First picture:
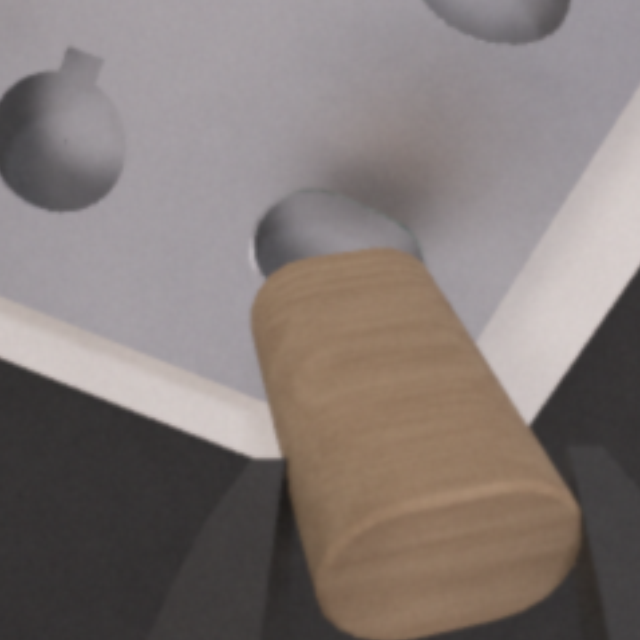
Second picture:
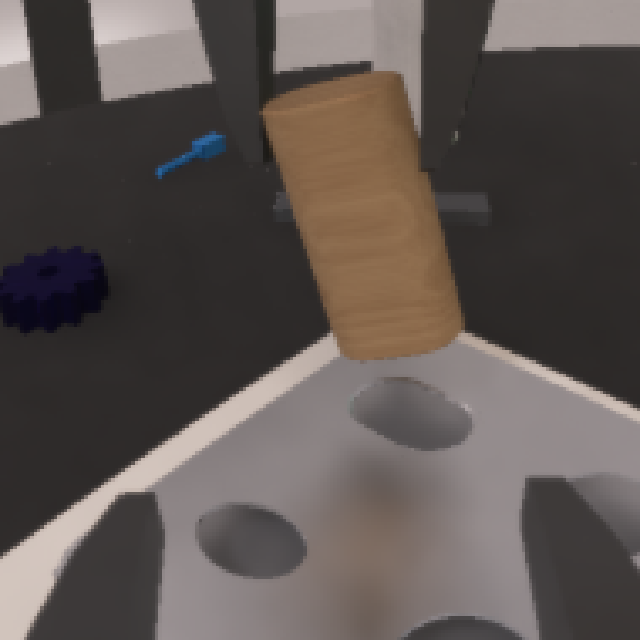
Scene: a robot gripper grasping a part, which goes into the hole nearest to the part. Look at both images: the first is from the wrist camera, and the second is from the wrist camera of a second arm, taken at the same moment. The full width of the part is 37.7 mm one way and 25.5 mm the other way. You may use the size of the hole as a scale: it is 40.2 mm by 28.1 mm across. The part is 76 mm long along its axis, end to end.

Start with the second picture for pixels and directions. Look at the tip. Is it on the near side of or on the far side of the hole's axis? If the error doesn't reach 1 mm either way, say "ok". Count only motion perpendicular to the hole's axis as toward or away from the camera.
near side

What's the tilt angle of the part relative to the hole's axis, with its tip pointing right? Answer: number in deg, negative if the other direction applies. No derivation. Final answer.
15

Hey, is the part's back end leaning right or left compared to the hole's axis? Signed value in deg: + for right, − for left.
-15

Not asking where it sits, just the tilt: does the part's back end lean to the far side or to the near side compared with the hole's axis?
far side

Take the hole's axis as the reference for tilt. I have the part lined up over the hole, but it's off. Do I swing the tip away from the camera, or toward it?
Away from the camera.

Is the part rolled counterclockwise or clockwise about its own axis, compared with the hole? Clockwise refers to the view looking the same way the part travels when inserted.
counterclockwise

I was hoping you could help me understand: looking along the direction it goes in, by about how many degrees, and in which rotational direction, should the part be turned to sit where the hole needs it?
29° clockwise
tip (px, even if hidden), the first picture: (343, 309)
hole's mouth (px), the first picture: (338, 261)
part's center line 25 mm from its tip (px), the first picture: (371, 373)
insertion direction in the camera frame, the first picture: [-0.03, -0.63, 0.78]
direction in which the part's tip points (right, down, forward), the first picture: [-0.29, -0.63, 0.72]
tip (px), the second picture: (401, 337)
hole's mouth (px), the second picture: (411, 412)
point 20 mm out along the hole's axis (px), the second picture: (413, 359)
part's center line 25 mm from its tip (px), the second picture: (379, 261)
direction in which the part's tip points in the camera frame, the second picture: [0.25, 0.73, 0.63]
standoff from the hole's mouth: 28.7 mm
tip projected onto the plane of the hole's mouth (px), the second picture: (399, 414)
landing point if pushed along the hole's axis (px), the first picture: (353, 252)

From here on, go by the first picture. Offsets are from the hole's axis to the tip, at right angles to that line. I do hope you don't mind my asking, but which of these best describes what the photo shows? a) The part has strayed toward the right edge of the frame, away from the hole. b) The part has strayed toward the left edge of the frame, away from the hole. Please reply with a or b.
a

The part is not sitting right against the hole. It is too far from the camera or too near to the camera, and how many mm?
Too near to the camera, by 2.8 mm.

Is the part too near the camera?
Yes
